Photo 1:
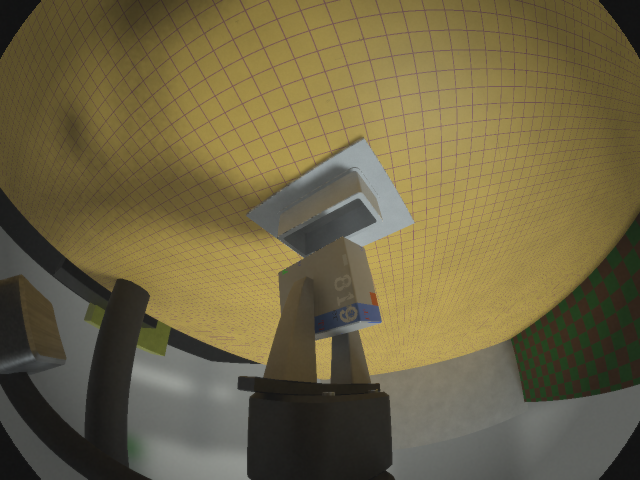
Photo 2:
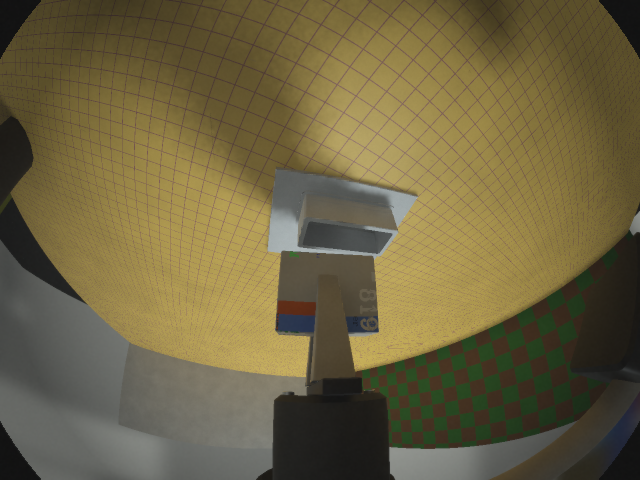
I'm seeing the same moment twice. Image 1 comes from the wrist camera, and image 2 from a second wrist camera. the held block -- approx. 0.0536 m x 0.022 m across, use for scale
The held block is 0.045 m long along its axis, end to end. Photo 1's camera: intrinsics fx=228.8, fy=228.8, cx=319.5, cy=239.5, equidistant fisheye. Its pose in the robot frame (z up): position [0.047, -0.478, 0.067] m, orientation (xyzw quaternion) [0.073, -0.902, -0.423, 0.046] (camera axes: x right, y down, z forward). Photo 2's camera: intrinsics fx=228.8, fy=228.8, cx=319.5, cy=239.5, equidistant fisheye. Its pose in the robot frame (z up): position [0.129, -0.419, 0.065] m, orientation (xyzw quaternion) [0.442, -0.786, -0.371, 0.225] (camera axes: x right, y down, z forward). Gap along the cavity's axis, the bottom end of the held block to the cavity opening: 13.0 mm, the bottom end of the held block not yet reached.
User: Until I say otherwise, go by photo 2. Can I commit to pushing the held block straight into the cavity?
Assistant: Not yet. Tilt the held block's tail end 3 deg to the right and 10 deg toward the viewer, pivoting on its leading end. Turn it 7 deg clockwise, as seen from its tail end. Shift the held block 14.5 mm to the right and 2.3 mm toward the viewer. Then guide it straight in.
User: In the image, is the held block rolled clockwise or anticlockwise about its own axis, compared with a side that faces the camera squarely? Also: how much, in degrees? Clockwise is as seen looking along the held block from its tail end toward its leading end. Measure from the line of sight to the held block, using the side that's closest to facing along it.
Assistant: Clockwise, 8 deg
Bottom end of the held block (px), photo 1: (318, 260)
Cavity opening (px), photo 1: (328, 230)
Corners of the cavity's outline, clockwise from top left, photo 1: (282, 238), (358, 197), (377, 221), (305, 255)
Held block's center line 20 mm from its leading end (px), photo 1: (323, 292)
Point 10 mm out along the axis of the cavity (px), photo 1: (329, 243)
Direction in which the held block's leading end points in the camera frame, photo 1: [-0.13, -0.85, 0.51]
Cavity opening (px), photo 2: (347, 239)
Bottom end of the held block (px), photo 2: (326, 260)
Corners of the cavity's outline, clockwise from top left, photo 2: (308, 221), (393, 233), (378, 254), (302, 245)
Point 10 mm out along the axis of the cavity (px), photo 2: (349, 252)
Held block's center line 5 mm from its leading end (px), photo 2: (326, 268)
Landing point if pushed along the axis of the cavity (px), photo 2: (325, 243)
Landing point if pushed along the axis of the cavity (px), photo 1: (318, 244)
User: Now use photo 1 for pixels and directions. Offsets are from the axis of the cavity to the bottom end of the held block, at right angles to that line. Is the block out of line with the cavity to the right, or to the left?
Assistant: left
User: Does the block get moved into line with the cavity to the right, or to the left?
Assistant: right
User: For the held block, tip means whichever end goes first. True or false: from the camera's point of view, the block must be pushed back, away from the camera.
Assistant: False
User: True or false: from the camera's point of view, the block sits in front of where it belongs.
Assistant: False
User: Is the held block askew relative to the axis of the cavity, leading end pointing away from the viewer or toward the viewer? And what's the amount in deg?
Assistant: Toward, 9 deg
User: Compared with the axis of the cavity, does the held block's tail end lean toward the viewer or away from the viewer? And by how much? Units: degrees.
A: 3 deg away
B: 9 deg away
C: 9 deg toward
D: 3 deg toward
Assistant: B
